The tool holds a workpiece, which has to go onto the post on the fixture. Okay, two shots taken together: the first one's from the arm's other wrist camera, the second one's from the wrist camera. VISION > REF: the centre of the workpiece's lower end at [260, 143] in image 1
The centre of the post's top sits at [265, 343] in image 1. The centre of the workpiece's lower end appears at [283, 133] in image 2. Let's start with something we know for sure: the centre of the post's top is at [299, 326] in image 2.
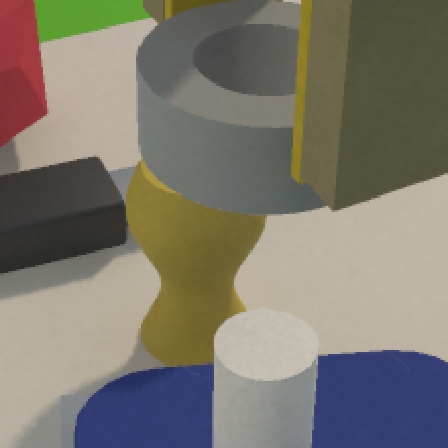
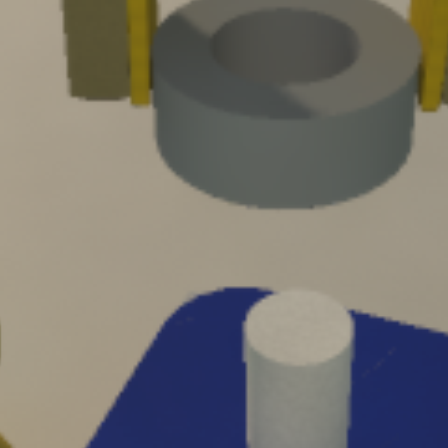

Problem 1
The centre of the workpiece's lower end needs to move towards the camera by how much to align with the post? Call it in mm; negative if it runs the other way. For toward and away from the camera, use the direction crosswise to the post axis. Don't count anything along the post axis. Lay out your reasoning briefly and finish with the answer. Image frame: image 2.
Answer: Image 2: bottom at [283, 133], post at [299, 326]
Image 1: bottom at [260, 143], post at [265, 343]
Let g be the gap along the axis, d the offset away from image 2's camera, and s the offset to the right in image 2
s ≈ -1.8 mm
In image 2 it looks 18.3 mm out along the axis: 0.72 g + 0.69 d + 0.01 s = 18.3
In image 1 it looks -1.4 mm across the axis (right is positive): 0.88 d + 0.48 s = -1.4
Solving: g = 26.0 mm, d = -0.6 mm
Answer: -0.6
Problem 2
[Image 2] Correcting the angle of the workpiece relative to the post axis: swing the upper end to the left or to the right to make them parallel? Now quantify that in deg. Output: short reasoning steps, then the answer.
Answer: Bottom at [283, 133]
10 mm back along its center line: [285, 42]
If it were straight, that would be at [284, 42]
The difference has a component of 1.4 px to the right
At about 11.08 px/mm, that's 1.4 / 11.08 = 0.1 mm
Its upper end leans asin(0.1 / 10) = 1° that way, so its bottom points to the left
Answer: Left, 1 degree
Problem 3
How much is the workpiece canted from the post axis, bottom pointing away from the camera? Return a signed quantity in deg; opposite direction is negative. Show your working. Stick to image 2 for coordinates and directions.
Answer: If it were straight, the workpiece would be seen about 55° from end-on
It's seen about 56° from end-on
Its upper end leans 56 - 55 = 1° further from the camera, so its bottom points nearer to the camera
Answer: -1
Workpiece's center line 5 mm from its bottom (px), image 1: [262, 101]
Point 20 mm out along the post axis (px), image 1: [271, 199]
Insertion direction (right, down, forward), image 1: [-0.01, 0.79, 0.61]
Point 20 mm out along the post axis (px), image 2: [301, 179]
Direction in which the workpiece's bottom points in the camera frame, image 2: [0.01, 0.78, 0.62]
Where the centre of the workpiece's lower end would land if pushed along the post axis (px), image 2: [282, 329]
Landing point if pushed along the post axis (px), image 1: [254, 335]
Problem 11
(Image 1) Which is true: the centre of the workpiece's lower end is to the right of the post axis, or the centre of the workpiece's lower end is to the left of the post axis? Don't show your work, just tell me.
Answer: Left
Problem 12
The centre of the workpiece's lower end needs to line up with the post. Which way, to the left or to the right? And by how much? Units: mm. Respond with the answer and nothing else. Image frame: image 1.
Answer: Right, 1.3 mm
